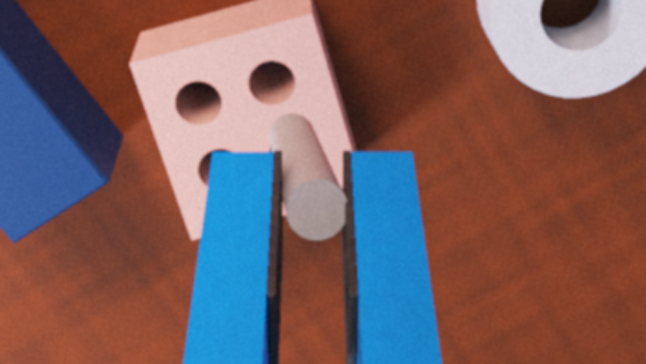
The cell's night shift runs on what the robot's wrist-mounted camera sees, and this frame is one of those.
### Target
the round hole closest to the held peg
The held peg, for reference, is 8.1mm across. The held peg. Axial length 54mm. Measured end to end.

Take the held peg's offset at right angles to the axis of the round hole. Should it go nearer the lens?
No
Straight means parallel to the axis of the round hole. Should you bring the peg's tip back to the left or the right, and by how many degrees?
The right, 3°
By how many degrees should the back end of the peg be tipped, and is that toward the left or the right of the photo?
3°, toward the left.
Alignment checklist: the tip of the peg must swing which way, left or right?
right
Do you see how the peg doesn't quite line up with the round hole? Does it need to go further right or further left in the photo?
It needs to go further left.
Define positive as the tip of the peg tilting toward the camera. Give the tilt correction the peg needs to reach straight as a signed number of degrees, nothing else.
13
